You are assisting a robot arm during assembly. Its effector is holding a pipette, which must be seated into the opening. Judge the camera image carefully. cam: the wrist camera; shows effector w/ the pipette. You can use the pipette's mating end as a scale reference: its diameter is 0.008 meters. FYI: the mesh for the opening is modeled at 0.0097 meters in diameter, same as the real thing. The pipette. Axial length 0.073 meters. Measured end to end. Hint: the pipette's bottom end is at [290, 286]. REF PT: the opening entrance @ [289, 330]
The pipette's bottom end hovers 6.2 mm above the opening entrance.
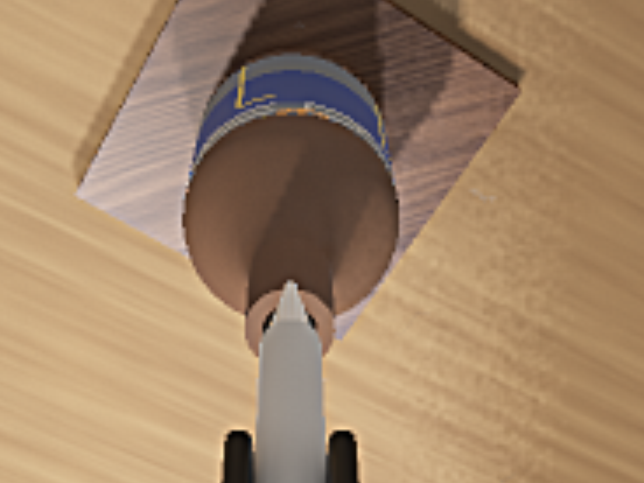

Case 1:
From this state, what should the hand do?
Move the pipette 11.7 mm farther from the camera. Then guide it straight in.
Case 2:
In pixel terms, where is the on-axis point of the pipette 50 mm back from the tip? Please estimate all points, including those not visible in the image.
[290, 451]
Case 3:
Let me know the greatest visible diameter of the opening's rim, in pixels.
54 px
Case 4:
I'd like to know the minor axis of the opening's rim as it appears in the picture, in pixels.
48 px
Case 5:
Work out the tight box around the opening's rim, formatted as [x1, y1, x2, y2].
[262, 305, 316, 353]
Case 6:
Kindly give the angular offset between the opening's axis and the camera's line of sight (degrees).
29 degrees
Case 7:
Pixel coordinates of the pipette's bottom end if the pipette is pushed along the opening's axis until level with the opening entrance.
[290, 269]
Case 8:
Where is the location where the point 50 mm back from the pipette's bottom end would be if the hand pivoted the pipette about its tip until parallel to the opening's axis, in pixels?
[288, 457]
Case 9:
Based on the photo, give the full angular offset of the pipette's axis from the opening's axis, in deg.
1 degree
